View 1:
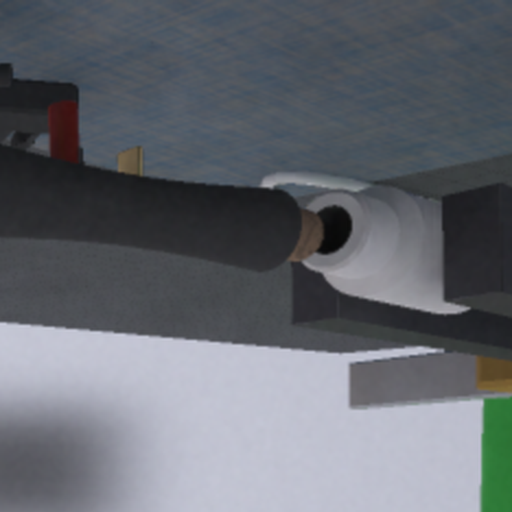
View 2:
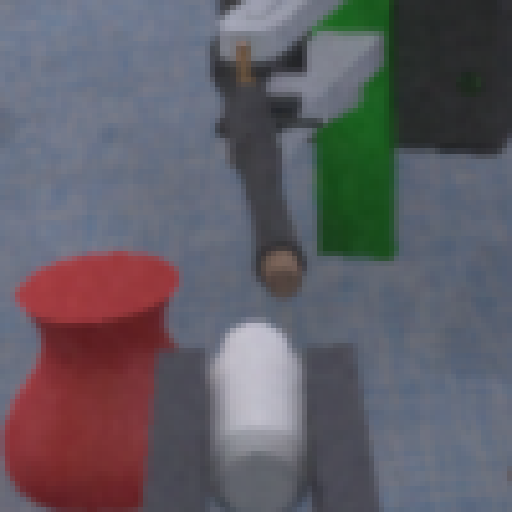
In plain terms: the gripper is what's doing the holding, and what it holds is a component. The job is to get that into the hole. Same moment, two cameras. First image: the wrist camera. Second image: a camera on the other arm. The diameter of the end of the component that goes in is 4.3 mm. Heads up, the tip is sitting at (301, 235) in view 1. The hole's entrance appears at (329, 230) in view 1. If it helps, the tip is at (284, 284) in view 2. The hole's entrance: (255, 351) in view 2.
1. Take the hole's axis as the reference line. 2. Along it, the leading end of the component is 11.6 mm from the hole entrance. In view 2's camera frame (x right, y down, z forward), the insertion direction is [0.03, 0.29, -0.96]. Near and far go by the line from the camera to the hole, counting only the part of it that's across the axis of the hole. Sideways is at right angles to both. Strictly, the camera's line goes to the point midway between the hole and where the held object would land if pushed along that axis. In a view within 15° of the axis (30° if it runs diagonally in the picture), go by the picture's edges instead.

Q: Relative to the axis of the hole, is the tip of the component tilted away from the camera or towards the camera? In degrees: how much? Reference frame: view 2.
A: away, 3°
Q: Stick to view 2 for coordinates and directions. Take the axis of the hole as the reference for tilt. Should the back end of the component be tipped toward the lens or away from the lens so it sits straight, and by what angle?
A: Away from the lens, 3°
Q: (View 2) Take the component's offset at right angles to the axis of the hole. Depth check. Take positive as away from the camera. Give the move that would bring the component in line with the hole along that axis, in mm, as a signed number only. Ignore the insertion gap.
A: +2.9
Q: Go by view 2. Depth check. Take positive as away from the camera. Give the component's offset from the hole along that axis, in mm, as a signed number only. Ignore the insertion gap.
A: -2.9
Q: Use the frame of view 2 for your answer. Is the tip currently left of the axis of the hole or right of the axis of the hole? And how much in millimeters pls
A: right, 3.9 mm
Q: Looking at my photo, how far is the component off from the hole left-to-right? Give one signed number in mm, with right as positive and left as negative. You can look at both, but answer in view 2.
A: +3.9 mm
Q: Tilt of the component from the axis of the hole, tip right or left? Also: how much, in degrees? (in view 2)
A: right, 4°
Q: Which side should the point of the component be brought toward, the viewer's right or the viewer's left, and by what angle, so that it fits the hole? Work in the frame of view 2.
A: The viewer's left, 4°
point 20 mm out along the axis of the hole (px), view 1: (203, 194)
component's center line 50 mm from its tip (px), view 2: (251, 130)
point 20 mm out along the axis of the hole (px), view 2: (252, 278)
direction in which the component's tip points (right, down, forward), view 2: [0.10, 0.33, -0.94]
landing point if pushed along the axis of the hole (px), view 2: (287, 326)
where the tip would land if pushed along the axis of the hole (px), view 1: (368, 253)
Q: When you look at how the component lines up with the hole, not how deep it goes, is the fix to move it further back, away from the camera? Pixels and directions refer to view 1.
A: Yes
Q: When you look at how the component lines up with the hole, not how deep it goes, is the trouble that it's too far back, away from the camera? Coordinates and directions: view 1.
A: No
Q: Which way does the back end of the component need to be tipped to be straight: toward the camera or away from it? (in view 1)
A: The back end needs to be tipped toward the camera.
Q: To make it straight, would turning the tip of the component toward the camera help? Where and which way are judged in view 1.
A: No
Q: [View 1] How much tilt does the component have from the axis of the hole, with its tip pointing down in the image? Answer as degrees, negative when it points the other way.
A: -4
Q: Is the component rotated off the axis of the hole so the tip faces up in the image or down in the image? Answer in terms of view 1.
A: up
